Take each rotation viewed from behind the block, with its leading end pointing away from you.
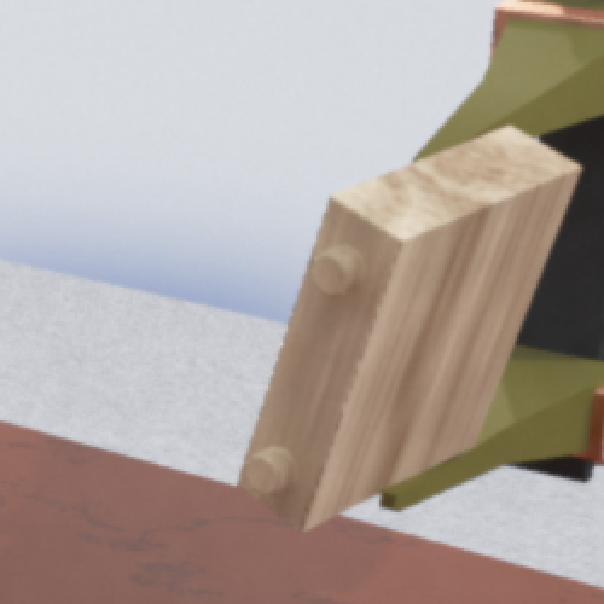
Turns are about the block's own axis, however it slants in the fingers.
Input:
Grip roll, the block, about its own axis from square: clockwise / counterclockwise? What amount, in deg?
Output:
counterclockwise, 17°
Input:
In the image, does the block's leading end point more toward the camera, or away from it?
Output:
toward
